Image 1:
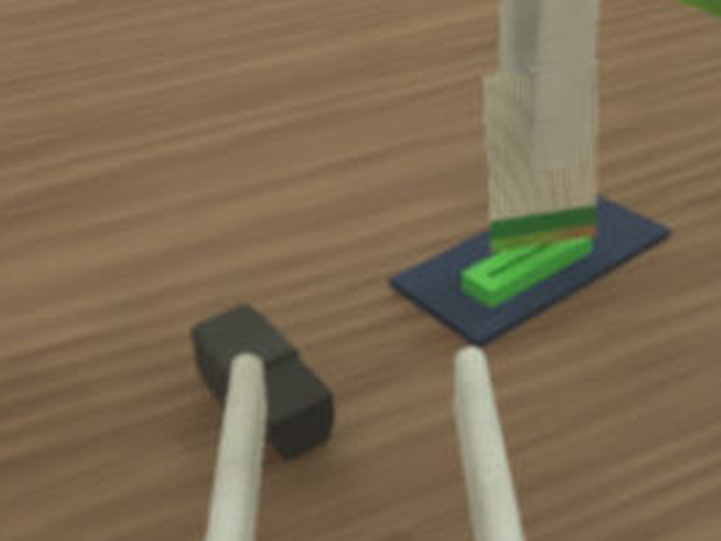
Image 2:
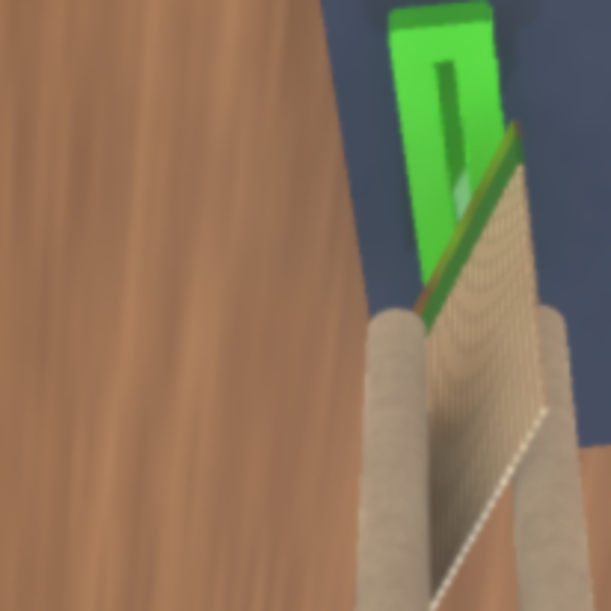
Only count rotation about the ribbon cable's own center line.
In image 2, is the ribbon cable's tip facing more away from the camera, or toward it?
away

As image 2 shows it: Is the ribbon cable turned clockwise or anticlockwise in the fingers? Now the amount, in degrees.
26.1° clockwise

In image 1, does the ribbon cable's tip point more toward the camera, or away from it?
away

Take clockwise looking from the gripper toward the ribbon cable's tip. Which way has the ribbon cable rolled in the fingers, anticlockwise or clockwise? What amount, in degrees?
26.1° clockwise

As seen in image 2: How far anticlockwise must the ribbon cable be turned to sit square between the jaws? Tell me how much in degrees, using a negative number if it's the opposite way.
26.1

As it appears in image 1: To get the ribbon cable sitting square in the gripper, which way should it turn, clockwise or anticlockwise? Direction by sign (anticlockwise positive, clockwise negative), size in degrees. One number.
26.1
